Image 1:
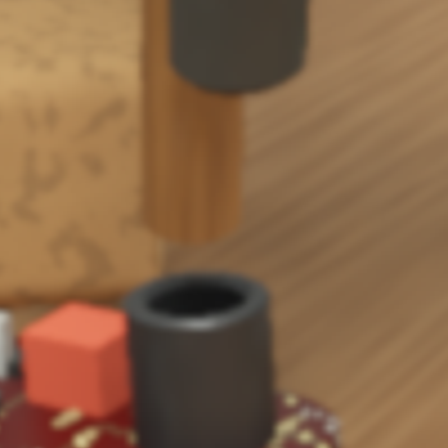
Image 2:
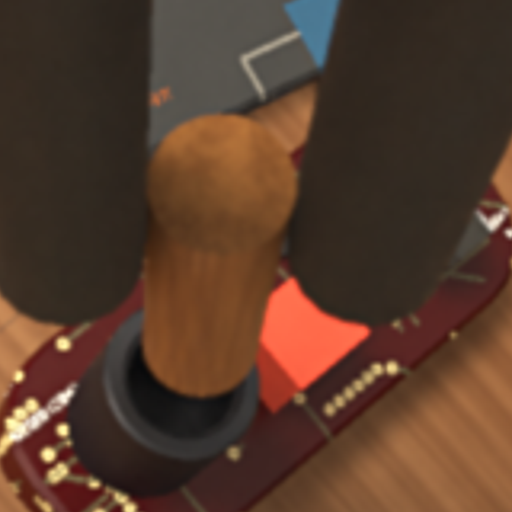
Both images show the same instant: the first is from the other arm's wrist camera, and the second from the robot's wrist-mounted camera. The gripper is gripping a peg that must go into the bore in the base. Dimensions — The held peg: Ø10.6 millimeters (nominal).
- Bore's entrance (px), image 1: [196, 296]
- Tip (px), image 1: [191, 215]
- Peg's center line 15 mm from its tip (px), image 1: [192, 93]
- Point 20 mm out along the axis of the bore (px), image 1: [184, 118]
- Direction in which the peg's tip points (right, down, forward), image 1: [0.01, 0.82, 0.57]
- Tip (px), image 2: [201, 339]
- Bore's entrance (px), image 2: [184, 377]
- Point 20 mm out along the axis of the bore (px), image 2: [253, 305]
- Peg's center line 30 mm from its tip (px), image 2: [219, 202]
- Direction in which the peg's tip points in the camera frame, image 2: [0.00, 0.15, 0.99]
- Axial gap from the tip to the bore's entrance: 10 mm
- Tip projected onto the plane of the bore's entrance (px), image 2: [170, 373]
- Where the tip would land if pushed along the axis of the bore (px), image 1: [196, 301]
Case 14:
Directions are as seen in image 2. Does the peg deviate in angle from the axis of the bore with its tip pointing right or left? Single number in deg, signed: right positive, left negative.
15
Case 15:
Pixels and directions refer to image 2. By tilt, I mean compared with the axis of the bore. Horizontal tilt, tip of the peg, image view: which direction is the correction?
Left
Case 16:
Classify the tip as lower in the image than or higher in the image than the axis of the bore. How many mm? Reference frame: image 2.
0 mm
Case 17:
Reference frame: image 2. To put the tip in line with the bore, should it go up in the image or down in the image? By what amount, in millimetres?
0 mm
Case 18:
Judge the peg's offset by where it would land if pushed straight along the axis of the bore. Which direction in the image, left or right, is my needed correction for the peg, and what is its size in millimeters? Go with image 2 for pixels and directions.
Right, 1 mm
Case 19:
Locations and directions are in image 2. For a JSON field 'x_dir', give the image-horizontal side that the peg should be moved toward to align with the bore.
right
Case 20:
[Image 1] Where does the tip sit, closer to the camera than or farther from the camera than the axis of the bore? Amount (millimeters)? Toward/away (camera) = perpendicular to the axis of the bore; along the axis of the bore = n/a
Closer, 1 mm
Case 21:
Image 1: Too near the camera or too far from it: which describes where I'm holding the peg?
Too near the camera.
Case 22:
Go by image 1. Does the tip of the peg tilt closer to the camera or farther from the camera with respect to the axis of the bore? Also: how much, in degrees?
Farther, 15 deg
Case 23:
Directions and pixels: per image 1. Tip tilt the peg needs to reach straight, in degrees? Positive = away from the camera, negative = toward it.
-15°
